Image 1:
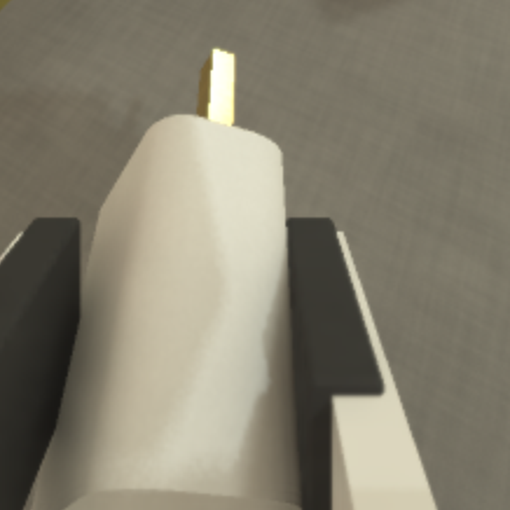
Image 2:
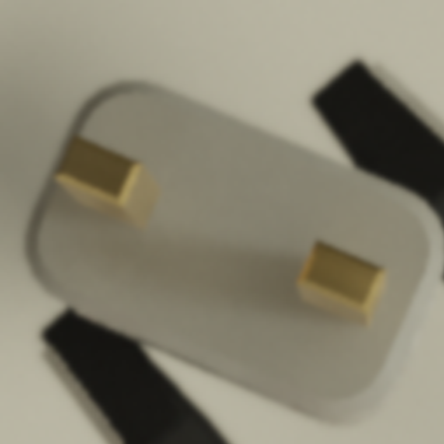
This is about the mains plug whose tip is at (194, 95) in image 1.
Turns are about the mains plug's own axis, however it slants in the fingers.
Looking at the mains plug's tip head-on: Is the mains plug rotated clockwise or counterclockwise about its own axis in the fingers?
Counterclockwise

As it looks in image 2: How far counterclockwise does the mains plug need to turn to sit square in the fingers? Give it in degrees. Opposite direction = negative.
-25

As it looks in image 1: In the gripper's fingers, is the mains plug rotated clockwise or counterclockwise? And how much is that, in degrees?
Clockwise, 25°
